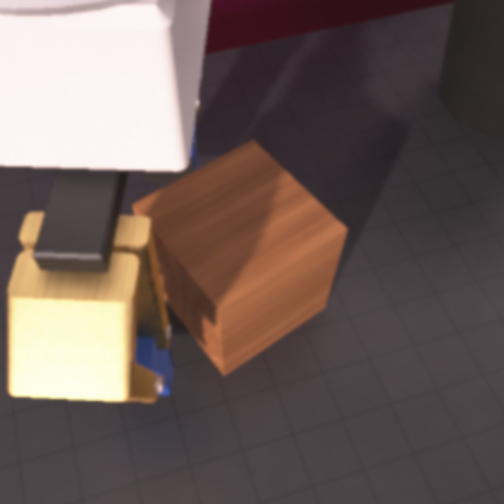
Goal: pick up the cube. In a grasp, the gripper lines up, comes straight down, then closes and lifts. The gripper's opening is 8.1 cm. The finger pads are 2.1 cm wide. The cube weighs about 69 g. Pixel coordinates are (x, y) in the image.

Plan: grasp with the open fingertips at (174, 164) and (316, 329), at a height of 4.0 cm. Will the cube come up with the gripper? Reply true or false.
true
